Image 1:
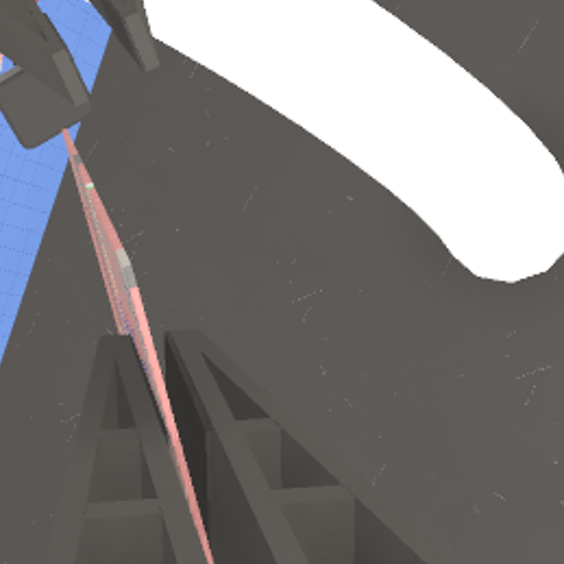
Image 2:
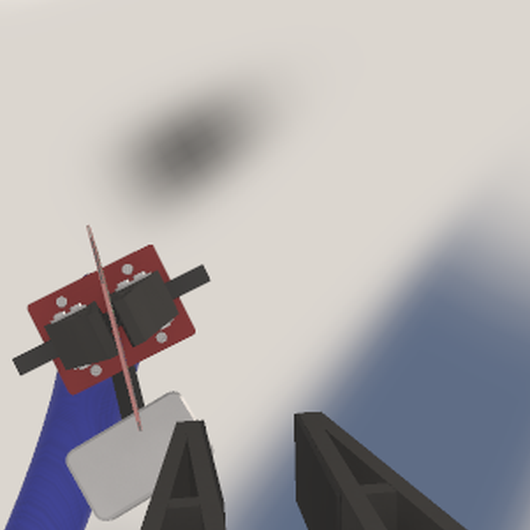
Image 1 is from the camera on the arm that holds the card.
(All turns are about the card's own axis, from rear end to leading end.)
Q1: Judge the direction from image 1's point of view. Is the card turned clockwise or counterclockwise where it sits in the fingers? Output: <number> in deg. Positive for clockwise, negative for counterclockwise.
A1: -12
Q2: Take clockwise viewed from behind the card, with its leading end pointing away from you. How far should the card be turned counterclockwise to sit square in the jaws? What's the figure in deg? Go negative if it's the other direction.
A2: -12
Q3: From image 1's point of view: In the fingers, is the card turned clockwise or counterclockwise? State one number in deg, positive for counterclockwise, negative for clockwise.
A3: 12
